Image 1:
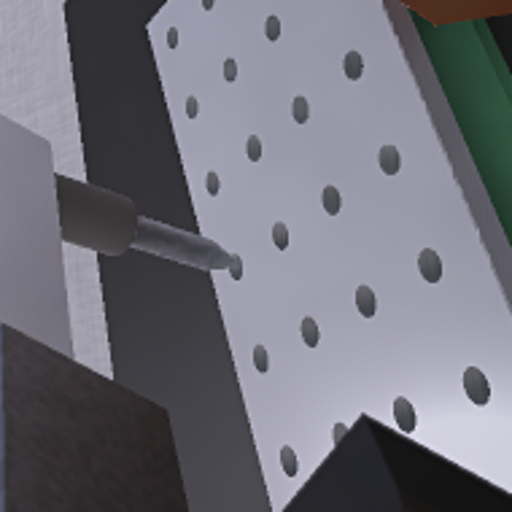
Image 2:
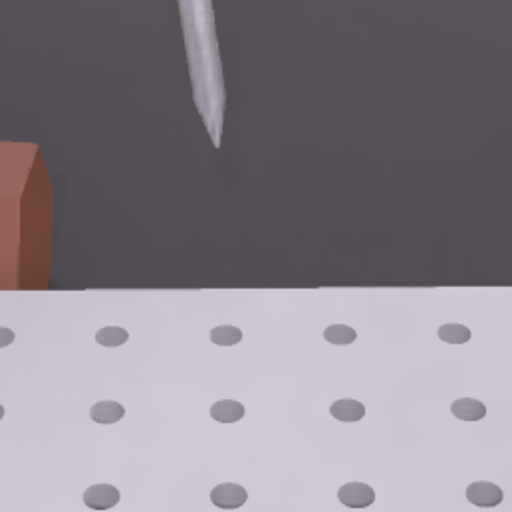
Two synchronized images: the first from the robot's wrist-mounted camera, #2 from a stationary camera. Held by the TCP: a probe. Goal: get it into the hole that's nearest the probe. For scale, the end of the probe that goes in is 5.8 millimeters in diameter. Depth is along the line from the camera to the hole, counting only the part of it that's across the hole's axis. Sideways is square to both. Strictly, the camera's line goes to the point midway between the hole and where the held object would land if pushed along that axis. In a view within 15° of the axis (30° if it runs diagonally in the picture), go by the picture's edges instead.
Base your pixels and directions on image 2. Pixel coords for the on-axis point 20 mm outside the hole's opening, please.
(225, 255)

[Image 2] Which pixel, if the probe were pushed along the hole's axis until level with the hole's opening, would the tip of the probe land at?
(218, 338)

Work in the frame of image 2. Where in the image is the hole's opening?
(225, 335)

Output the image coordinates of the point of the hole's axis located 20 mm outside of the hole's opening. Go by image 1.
(350, 268)

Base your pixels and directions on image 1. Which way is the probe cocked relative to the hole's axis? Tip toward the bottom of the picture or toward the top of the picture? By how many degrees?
down, 13.5°

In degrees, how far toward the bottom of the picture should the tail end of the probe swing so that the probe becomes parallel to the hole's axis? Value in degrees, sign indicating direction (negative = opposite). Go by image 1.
13.5

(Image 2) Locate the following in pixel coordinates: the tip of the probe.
(217, 147)

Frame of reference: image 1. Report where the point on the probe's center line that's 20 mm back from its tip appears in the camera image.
(163, 240)

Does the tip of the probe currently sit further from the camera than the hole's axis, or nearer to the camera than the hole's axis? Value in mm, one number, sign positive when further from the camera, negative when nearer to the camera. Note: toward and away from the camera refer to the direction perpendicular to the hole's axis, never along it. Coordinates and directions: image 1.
1.3

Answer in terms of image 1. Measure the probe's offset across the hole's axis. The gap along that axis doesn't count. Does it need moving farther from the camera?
No.

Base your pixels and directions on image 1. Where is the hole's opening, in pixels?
(430, 265)

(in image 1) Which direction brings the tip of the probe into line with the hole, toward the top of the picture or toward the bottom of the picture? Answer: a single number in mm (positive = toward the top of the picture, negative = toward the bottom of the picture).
-1.2

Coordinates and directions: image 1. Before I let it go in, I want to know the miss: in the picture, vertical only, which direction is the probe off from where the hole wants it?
Up

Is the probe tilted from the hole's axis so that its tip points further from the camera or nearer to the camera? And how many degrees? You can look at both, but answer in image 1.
further, 14.3°

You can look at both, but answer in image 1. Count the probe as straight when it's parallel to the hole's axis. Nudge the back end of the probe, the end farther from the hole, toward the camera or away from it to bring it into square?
Away from it

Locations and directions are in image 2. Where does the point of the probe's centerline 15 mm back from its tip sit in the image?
(204, 65)

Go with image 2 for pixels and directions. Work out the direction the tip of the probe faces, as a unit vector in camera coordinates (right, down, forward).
[0.16, 0.88, 0.44]

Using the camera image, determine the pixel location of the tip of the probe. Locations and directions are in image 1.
(239, 265)

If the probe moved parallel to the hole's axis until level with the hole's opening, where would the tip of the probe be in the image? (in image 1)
(424, 259)

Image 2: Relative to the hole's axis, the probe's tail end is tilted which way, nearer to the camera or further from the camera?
further
